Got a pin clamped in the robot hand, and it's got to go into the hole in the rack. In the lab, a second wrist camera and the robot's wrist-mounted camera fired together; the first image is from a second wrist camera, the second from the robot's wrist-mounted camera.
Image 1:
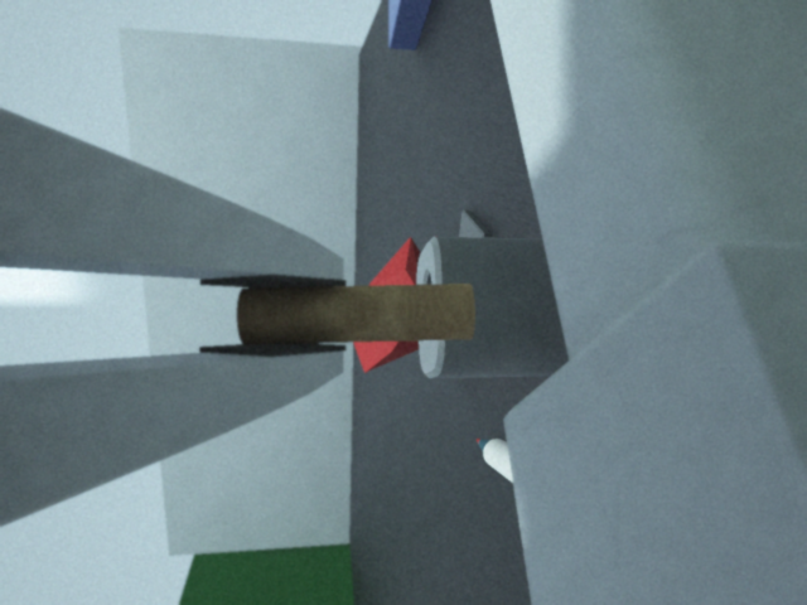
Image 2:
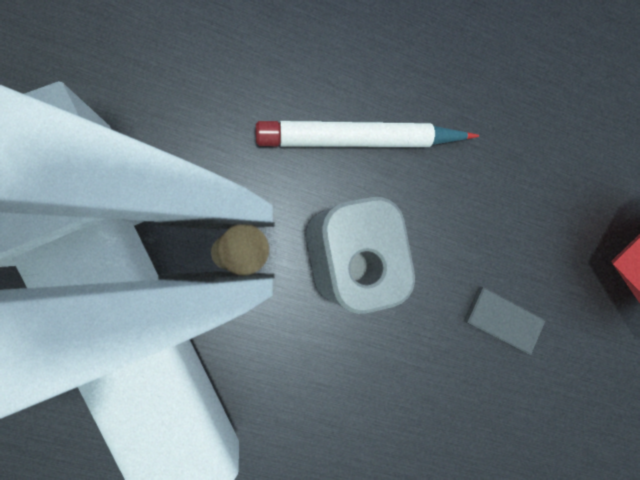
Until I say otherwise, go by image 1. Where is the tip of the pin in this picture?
[470, 311]
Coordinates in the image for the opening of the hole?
[427, 292]
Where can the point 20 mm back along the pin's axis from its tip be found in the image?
[354, 313]
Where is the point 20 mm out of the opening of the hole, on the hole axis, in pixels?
[347, 292]
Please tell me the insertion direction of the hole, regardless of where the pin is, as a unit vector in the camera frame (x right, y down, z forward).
[0.99, 0.00, 0.15]
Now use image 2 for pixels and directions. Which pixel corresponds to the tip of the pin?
[228, 252]
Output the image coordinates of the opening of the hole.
[367, 268]
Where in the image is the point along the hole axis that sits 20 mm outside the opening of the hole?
[390, 271]
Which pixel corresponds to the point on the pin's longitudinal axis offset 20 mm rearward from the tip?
[235, 251]
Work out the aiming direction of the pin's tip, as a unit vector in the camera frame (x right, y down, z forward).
[-0.29, 0.04, 0.96]
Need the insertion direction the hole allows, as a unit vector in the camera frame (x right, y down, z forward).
[-0.18, 0.02, 0.98]
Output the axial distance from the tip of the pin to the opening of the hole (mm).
0.7
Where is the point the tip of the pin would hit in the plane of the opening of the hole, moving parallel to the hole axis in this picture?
[229, 252]
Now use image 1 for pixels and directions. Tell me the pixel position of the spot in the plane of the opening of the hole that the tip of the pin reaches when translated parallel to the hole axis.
[473, 311]
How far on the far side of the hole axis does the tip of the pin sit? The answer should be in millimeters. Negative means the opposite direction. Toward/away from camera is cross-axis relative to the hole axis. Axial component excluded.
-41.1
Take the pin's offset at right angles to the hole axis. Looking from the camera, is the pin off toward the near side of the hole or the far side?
Near side
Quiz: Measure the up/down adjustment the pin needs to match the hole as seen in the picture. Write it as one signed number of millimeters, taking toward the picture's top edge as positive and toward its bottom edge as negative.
+3.8 mm
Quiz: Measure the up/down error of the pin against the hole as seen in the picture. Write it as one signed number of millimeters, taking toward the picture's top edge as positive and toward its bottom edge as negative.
-3.8 mm
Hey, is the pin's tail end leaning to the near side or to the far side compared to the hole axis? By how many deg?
6° to the far side
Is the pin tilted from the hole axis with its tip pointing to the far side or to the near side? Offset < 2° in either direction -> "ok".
near side
